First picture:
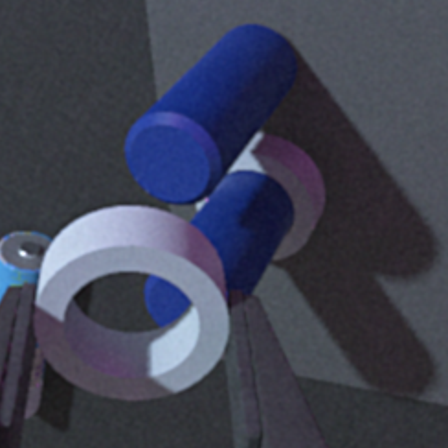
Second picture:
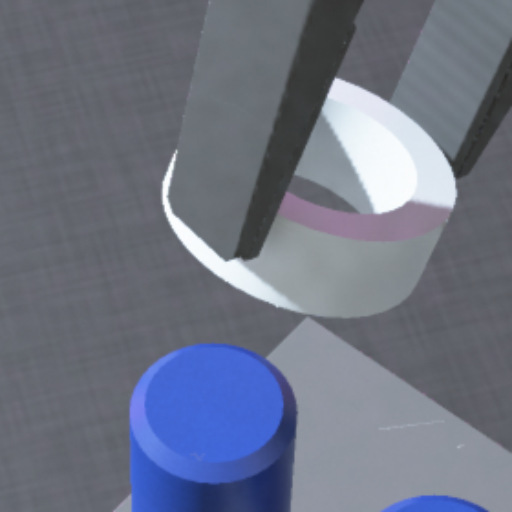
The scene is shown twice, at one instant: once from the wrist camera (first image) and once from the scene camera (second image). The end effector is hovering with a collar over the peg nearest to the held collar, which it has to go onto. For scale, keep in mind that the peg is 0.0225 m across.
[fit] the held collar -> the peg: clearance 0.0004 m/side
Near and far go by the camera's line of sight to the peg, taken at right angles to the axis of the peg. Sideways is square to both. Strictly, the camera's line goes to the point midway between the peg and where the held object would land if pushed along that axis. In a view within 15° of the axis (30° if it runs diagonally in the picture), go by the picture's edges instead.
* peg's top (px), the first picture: (168, 163)
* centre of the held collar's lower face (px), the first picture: (132, 282)
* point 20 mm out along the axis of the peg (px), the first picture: (129, 209)
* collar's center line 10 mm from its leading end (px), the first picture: (130, 318)
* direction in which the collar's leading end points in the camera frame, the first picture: [0.06, -0.46, 0.88]
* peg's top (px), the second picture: (213, 404)
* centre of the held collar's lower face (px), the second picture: (291, 228)
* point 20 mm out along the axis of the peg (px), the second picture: (216, 317)
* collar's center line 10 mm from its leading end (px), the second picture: (319, 164)
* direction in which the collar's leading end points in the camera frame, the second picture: [-0.29, 0.70, 0.65]
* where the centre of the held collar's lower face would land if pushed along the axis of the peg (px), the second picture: (281, 392)
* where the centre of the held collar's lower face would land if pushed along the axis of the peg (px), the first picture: (202, 190)
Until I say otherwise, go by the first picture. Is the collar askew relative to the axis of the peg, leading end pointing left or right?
left
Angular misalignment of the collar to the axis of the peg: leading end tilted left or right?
left
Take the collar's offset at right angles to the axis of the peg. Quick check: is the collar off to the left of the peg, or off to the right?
It's off to the right.
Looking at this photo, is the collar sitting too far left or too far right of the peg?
It's sitting too far right.
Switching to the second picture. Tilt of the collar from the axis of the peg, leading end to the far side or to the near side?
near side
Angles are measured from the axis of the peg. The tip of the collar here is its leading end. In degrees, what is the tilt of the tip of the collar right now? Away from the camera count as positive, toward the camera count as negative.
-17°
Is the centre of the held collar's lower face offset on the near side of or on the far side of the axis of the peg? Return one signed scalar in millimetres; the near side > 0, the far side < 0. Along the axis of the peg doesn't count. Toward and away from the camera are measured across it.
-2.4
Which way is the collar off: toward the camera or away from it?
Away from the camera, 2.4 mm.
